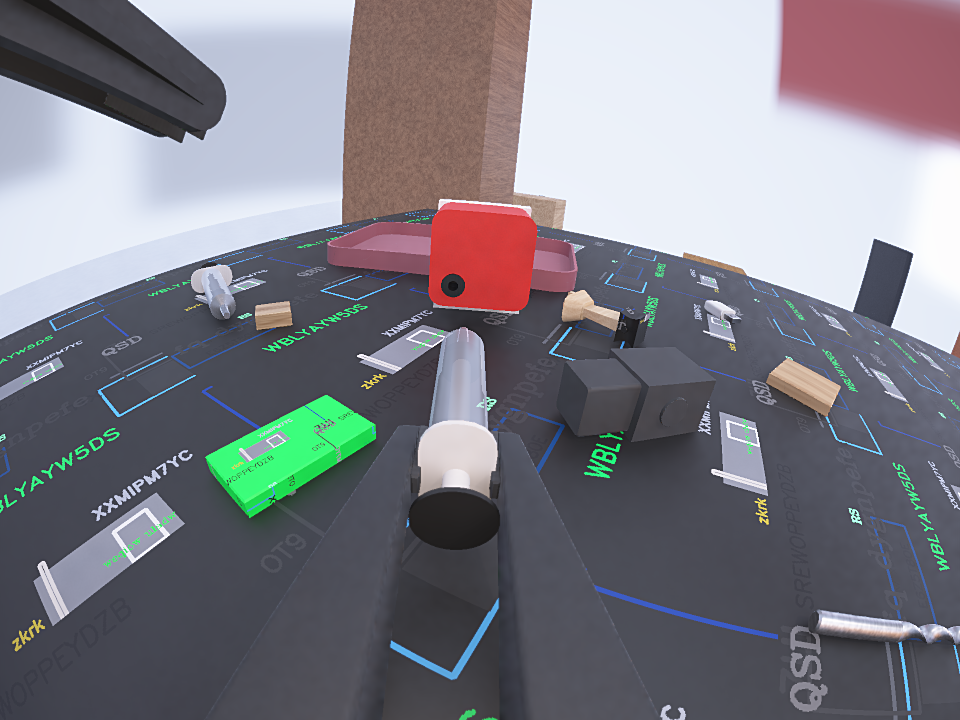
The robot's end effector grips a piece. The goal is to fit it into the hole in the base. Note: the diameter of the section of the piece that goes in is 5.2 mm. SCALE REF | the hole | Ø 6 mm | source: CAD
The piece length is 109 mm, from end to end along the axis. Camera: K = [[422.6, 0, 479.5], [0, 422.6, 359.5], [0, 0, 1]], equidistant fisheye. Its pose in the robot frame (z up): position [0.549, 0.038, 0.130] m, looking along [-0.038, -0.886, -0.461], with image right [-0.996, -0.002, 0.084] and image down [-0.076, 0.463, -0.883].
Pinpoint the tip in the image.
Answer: x=463, y=331
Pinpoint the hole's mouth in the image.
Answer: x=452, y=286
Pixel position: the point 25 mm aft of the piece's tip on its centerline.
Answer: x=462, y=356
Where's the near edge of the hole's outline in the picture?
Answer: x=453, y=281
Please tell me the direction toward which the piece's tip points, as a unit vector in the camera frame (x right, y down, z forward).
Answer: [-0.01, -0.46, 0.89]
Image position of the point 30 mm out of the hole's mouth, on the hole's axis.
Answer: x=449, y=303
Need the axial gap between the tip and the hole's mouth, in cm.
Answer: 5.81
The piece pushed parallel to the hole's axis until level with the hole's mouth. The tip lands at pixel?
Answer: x=467, y=290
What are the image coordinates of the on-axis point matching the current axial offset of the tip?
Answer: x=445, y=325
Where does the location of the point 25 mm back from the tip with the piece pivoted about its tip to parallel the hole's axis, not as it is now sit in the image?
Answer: x=461, y=356
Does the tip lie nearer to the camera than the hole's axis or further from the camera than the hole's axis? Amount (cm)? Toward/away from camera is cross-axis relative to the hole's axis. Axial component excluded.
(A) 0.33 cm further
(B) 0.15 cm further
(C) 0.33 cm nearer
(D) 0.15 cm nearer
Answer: B
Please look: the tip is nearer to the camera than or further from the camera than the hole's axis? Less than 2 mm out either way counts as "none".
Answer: none
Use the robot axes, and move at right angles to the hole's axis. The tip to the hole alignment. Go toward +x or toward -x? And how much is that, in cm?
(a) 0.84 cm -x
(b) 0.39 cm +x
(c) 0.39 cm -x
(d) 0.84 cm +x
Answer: d
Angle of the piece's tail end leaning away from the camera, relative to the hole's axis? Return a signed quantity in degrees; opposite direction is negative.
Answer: -0.1
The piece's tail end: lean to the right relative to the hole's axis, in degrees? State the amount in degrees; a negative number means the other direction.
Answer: 0.8
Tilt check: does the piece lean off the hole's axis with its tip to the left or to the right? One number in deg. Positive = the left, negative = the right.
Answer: 0.8
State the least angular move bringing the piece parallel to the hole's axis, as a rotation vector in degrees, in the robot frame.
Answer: [0, 0, -1]
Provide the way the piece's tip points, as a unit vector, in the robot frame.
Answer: [0.01, -1.00, 0.00]
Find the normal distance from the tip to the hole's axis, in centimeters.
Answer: 0.86
